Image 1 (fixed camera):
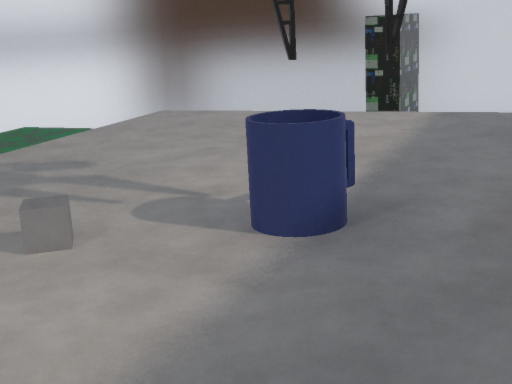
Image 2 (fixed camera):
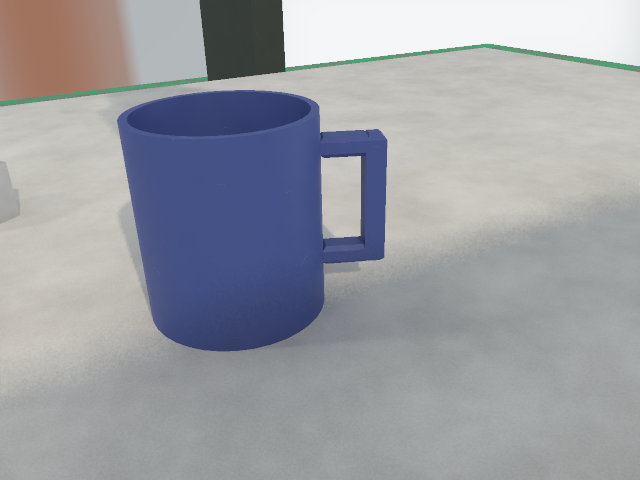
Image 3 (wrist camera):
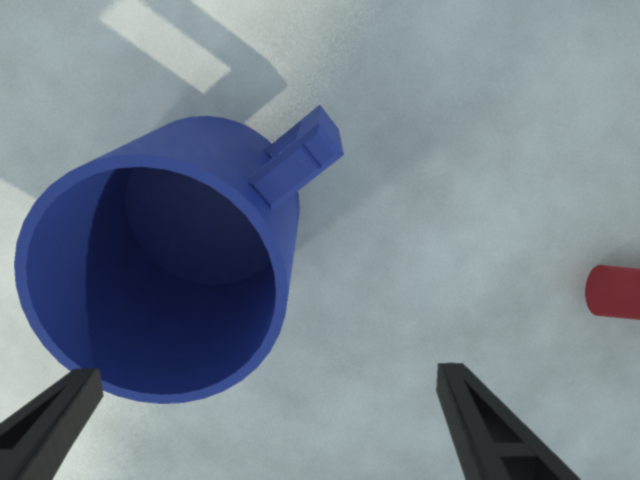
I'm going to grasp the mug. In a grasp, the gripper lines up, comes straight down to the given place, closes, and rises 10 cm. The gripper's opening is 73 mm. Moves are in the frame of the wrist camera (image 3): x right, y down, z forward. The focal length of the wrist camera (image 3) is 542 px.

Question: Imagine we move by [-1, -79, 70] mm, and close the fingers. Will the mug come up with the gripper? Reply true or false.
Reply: false

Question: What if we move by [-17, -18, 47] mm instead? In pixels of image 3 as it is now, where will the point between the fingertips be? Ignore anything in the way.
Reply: [226, 282]

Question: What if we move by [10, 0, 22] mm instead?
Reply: [313, 358]
